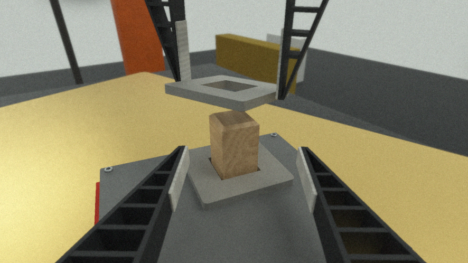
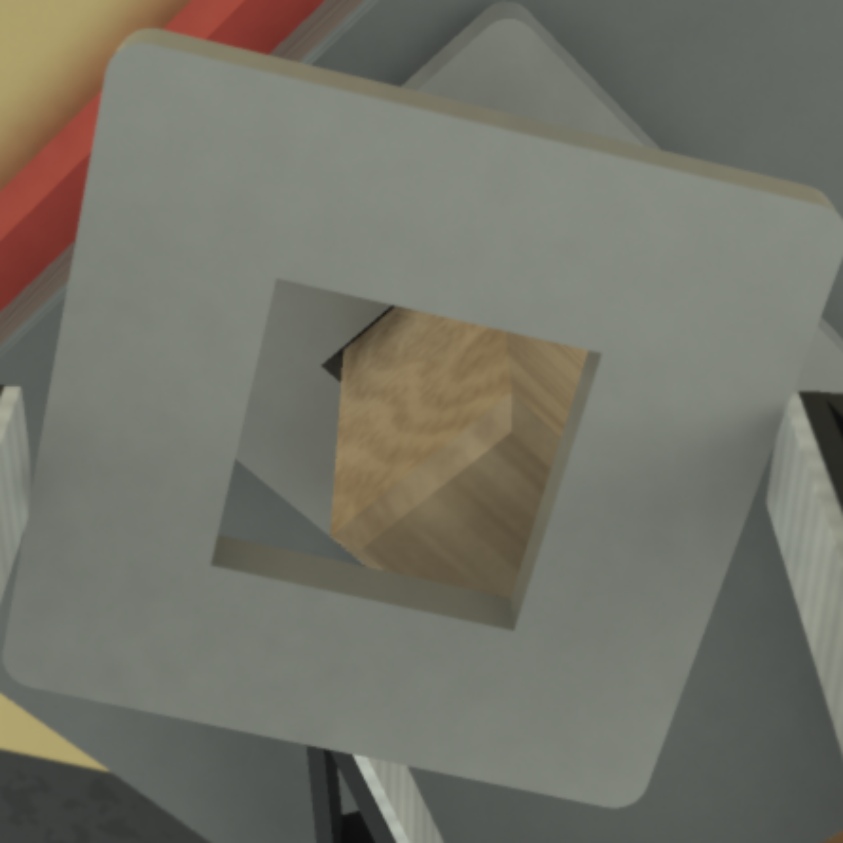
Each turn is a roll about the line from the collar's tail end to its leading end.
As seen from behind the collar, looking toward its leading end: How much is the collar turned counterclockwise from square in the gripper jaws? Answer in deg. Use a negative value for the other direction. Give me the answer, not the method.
-13.3
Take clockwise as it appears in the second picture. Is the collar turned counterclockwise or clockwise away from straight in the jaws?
Clockwise
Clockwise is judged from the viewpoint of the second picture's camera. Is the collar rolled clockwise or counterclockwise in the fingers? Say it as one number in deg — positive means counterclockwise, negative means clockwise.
-13.3
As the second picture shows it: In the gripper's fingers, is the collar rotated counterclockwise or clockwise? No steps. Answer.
Clockwise
